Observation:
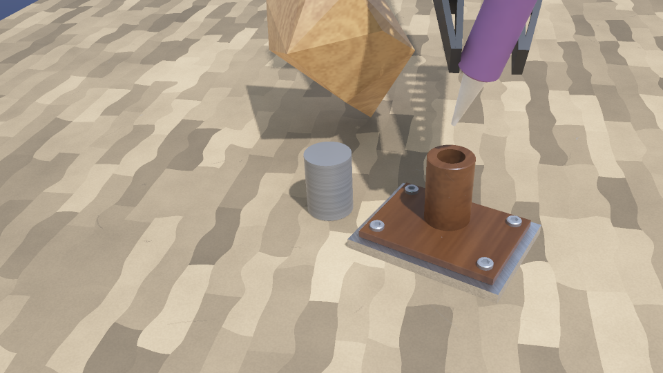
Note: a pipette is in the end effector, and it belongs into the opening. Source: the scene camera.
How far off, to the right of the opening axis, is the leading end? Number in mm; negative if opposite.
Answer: 0.0

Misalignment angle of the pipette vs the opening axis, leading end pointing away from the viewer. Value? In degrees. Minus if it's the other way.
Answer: 7.1

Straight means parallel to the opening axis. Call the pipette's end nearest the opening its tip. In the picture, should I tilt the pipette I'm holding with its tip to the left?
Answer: No

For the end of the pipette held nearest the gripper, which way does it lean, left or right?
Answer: right

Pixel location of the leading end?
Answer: (453, 124)

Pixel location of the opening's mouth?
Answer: (451, 156)

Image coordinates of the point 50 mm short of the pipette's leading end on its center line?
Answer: (507, 6)

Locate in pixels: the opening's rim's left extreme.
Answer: (437, 155)

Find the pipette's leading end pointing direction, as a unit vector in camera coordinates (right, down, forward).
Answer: [-0.22, 0.70, 0.67]

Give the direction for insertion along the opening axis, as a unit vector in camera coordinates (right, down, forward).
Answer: [0.04, 0.83, 0.55]

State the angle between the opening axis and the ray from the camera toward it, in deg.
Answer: 59.3°

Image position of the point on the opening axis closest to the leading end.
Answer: (453, 124)

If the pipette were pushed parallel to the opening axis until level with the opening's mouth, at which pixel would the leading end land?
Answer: (451, 156)
